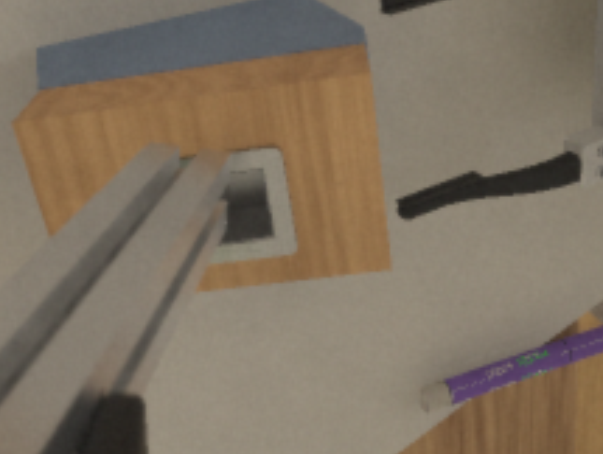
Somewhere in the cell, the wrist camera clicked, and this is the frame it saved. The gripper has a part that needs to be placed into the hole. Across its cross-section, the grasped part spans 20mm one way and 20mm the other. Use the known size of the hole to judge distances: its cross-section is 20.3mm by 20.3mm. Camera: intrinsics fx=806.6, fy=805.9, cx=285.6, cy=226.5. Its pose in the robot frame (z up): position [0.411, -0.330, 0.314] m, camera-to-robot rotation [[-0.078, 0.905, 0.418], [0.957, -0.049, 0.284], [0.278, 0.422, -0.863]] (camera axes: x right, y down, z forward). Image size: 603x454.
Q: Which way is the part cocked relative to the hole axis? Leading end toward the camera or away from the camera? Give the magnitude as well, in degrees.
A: Away, 6°
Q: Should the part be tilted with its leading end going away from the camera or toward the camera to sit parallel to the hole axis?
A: Toward
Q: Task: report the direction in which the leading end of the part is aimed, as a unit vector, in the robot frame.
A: [0.06, 0.39, -0.92]
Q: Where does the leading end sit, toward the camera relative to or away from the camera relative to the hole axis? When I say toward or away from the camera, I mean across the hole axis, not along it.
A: Toward
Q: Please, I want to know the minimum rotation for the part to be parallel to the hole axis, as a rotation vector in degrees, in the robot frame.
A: [-5, 7, 3]
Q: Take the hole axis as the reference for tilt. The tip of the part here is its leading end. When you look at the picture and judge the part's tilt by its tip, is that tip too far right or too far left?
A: The tip is too far right.
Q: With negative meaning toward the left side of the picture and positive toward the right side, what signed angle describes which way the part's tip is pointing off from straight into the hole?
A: +7°
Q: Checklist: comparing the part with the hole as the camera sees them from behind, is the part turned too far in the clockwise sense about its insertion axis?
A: Yes
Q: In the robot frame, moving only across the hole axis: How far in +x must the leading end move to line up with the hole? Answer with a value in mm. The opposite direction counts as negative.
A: 13.5
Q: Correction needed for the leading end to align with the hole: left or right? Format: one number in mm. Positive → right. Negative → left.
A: 11.7
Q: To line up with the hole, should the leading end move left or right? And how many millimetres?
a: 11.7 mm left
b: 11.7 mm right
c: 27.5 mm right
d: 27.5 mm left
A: b
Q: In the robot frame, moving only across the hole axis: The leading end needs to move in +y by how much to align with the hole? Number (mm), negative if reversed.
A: 9.3
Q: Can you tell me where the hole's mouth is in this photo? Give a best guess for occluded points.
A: (230, 209)
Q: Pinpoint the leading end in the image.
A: (188, 186)
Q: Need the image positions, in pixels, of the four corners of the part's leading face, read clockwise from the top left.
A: (150, 141), (231, 152), (226, 229), (147, 218)
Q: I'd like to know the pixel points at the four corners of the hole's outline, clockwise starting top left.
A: (185, 180), (261, 170), (273, 237), (200, 246)
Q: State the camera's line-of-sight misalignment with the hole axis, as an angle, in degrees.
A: 28°
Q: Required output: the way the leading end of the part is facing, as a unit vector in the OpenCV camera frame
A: [0.11, -0.36, 0.93]
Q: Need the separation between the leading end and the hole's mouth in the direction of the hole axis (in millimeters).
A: 15.0 mm
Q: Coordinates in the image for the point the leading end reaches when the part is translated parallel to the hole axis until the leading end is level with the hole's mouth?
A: (196, 160)
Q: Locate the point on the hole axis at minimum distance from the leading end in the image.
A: (225, 237)
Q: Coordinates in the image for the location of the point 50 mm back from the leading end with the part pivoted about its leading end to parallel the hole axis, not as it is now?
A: (154, 301)
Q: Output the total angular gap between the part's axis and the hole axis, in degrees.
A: 9°
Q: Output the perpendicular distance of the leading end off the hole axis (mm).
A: 16.5 mm
